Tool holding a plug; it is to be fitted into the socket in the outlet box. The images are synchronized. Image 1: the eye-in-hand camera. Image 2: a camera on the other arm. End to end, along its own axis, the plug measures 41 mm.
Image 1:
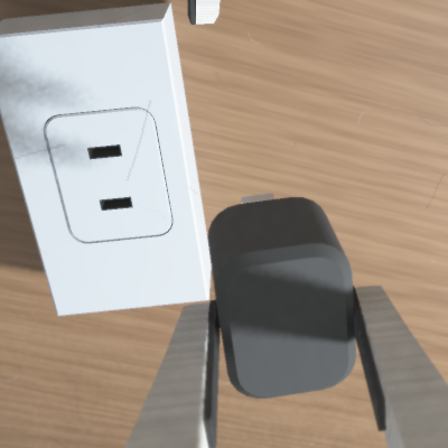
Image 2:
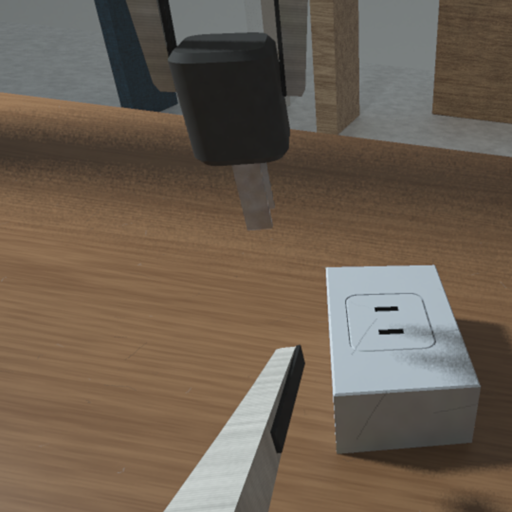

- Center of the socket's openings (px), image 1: [110, 178]
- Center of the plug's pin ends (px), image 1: [260, 227]
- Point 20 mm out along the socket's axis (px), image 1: [97, 211]
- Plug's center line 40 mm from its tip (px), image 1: [288, 326]
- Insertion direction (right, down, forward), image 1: [-0.07, -0.52, 0.85]
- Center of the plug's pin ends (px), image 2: [261, 218]
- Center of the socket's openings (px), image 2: [388, 320]
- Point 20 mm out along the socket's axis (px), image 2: [390, 261]
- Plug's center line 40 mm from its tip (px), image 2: [224, 47]
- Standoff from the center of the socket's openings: 32.3 mm
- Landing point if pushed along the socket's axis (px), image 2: [274, 320]
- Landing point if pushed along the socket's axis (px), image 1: [256, 172]
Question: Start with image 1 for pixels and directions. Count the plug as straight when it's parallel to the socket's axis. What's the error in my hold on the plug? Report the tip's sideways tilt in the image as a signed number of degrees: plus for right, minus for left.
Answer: -5°
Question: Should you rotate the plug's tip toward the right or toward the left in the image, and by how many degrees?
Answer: Toward the right, 5°
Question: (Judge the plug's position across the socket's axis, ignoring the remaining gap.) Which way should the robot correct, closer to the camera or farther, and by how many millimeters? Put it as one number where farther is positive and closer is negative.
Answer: +8.3 mm
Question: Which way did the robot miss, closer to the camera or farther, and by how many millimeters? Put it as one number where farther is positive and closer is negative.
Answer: -8.3 mm
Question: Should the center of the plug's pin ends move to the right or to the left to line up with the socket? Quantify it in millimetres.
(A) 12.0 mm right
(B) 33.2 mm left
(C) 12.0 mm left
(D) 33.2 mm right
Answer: B
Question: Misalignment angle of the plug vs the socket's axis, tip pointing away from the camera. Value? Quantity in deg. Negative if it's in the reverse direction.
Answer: 2
